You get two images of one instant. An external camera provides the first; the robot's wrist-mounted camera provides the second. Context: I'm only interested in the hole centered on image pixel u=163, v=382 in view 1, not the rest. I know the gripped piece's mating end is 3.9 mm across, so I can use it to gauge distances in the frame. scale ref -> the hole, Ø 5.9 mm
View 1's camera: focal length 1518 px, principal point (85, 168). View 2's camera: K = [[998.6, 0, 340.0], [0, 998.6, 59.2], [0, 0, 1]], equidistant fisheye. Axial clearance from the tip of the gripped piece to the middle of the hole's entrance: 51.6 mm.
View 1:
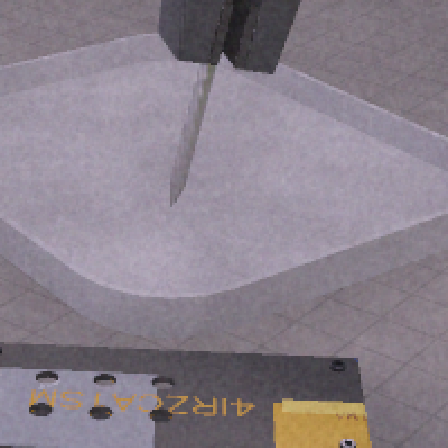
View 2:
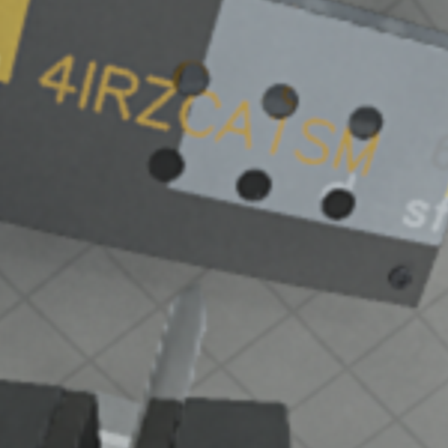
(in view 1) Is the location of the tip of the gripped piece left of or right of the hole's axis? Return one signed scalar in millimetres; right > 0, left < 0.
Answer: 1.0

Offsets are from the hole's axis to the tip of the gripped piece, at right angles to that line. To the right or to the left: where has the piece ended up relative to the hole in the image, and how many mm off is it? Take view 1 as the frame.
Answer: To the right, 1.0 mm

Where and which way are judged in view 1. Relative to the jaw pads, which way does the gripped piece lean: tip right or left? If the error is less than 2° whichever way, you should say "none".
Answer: none

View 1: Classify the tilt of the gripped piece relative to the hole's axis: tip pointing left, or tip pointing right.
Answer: Left

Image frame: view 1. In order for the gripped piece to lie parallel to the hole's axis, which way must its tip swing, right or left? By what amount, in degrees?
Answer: 12° right

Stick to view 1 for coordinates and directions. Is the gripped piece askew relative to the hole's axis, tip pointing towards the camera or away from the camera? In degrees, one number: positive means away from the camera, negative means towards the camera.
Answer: -4

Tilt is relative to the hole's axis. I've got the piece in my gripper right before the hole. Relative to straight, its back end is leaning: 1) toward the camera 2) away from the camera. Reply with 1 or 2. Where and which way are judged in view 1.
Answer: 2

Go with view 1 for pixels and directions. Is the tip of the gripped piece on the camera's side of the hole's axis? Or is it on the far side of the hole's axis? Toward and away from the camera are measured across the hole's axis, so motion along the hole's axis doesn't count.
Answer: Camera's side

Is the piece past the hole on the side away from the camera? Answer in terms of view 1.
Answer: No
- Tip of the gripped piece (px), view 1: (171, 206)
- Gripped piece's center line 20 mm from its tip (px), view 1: (192, 126)
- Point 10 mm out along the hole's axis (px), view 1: (163, 348)
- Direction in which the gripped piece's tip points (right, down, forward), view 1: [-0.21, 0.91, 0.36]
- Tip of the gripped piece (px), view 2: (196, 284)
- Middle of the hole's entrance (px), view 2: (166, 165)
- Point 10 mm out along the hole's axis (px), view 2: (170, 188)
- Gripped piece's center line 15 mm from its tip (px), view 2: (176, 356)
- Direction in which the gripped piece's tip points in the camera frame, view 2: [0.00, -0.25, 0.97]
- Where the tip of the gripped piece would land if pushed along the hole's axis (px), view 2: (168, 132)
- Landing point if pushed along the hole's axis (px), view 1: (166, 394)

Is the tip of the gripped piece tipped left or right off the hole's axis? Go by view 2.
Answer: Right
